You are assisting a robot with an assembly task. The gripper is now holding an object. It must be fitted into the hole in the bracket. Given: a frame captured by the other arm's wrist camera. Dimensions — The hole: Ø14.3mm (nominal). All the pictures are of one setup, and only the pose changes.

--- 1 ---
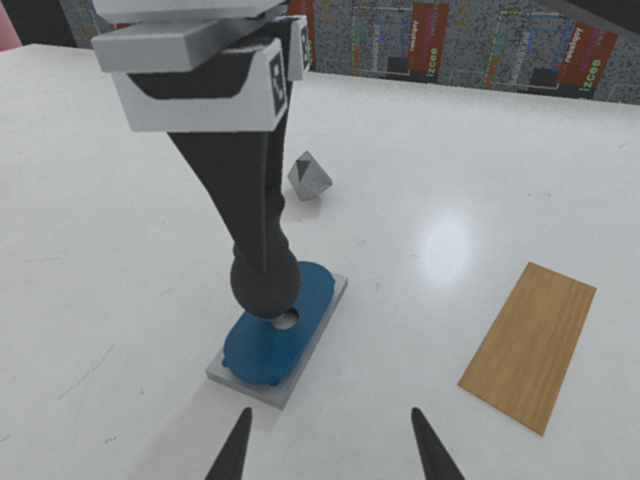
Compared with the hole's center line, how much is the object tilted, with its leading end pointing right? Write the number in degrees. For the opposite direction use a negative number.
-1
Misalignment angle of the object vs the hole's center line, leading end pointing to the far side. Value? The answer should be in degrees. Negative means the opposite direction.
+5
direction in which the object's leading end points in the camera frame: [0.01, 0.71, 0.70]
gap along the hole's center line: 2.5 mm

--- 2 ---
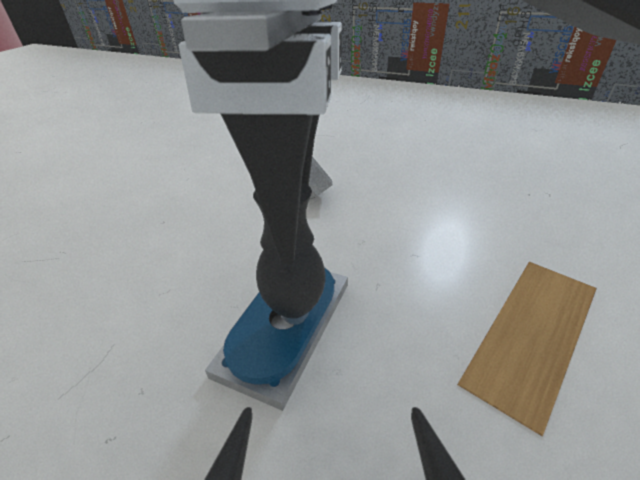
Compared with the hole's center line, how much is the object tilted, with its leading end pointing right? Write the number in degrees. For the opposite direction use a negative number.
-1
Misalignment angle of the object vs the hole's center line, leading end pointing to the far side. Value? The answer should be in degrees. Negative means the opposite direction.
-4
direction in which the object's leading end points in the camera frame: [0.03, 0.81, 0.58]
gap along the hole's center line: 0.5 mm

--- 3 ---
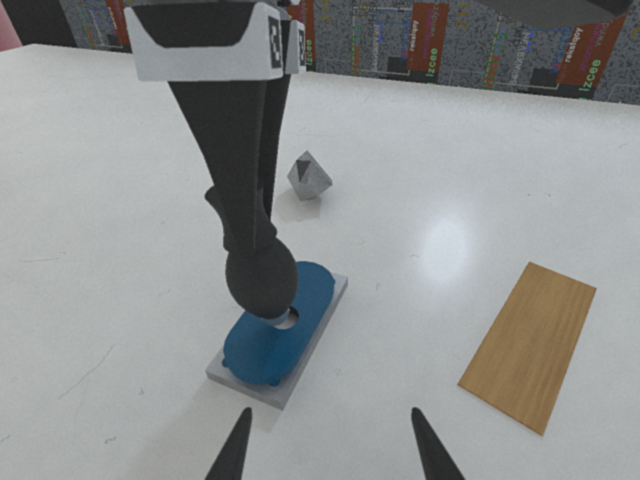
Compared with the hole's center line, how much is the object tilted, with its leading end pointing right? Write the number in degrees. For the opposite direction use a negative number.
+6
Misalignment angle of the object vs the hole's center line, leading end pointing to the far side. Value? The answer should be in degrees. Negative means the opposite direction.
-7
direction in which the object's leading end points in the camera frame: [0.17, 0.82, 0.55]
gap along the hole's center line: 5.1 mm

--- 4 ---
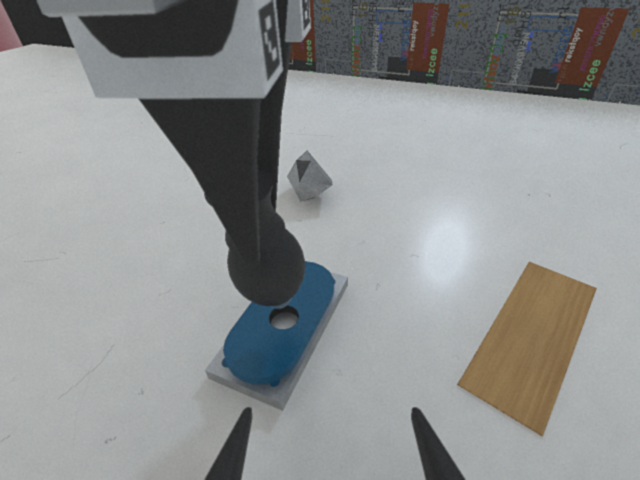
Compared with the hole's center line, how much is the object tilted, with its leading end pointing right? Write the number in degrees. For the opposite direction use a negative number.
+6
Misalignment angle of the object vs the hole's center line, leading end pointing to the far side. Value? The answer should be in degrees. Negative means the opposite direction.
+9
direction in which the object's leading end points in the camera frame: [0.11, 0.65, 0.75]
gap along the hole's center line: 15.8 mm

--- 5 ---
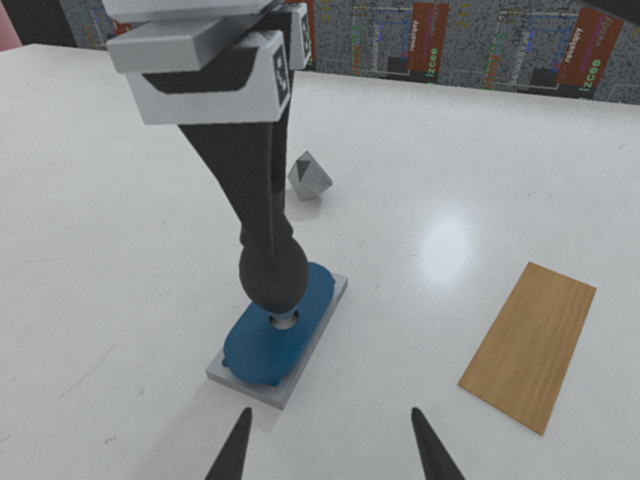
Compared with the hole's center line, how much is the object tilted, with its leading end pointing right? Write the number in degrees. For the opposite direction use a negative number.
+3
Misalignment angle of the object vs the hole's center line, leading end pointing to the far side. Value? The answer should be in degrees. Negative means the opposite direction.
-5
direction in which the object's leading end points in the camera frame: [0.09, 0.81, 0.58]
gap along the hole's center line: 3.3 mm

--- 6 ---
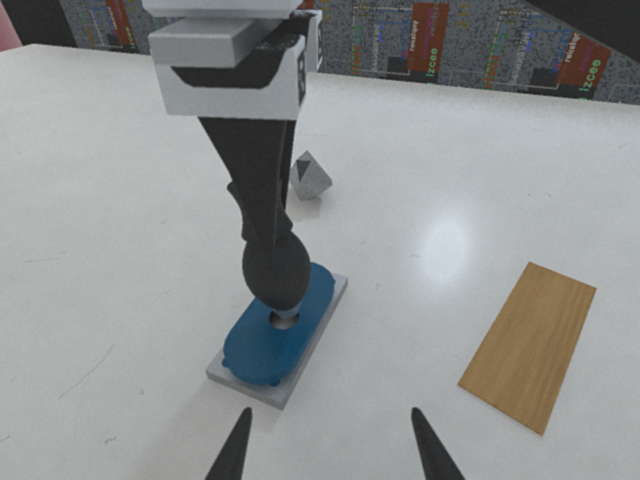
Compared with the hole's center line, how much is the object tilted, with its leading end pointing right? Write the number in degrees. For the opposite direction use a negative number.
+5
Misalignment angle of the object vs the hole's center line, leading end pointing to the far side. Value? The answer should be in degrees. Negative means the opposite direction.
-10
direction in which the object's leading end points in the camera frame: [0.15, 0.85, 0.51]
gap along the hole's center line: 2.3 mm

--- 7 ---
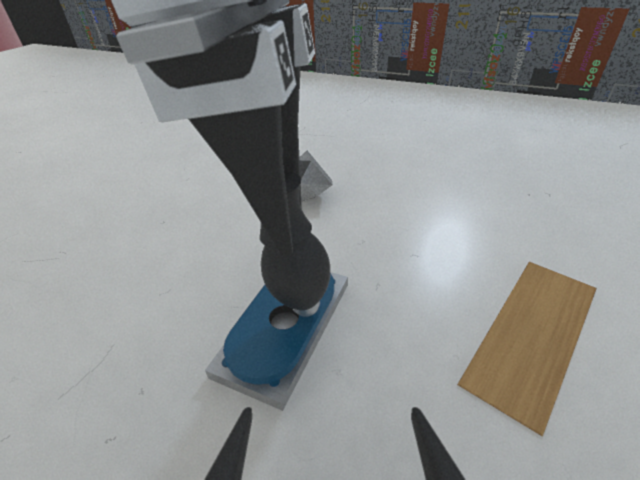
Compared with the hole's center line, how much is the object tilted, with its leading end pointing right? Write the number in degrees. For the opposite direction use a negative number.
+8
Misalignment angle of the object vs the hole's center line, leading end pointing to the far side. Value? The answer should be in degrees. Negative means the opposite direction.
-5
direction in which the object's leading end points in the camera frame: [0.18, 0.80, 0.58]
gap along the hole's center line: 3.1 mm

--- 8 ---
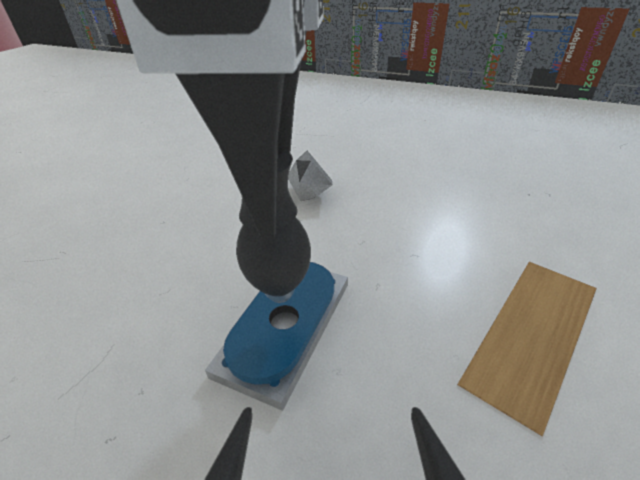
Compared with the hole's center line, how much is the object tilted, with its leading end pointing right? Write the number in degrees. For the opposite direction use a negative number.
0
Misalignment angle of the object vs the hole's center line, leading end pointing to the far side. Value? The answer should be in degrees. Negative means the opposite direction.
0
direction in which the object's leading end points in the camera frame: [0.04, 0.77, 0.64]
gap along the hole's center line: 16.3 mm
